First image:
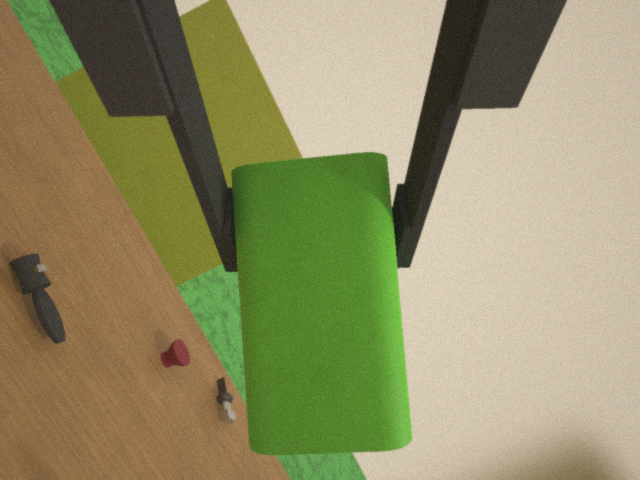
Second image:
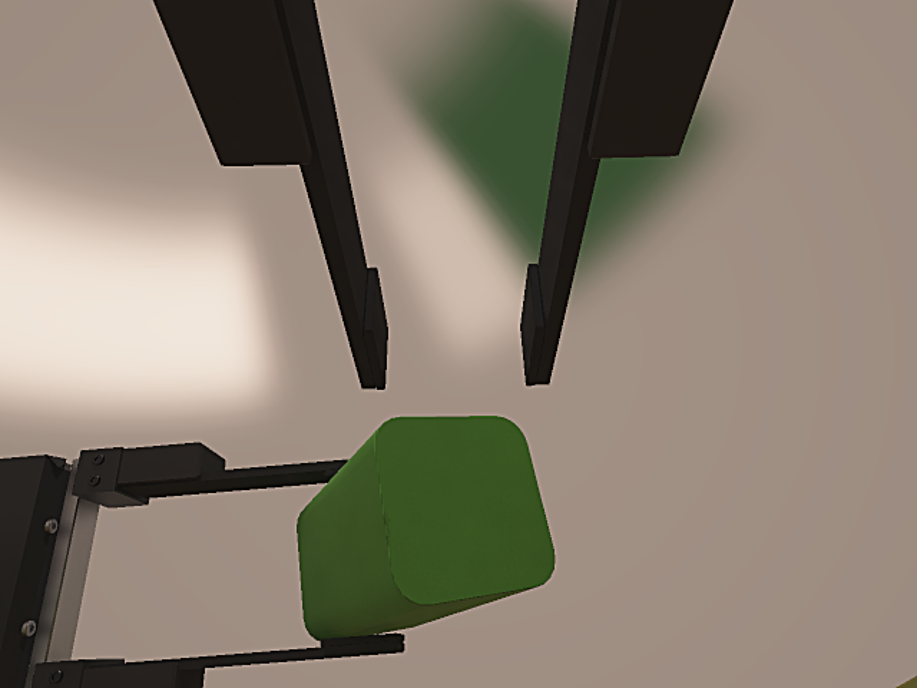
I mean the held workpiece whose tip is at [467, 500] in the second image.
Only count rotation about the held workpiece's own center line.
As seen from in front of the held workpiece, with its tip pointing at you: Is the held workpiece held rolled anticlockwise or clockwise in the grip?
anticlockwise
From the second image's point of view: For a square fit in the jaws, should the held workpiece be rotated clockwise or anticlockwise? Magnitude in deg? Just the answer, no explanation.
6° clockwise
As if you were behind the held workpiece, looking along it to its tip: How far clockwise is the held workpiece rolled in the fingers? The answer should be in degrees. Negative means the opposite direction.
+6
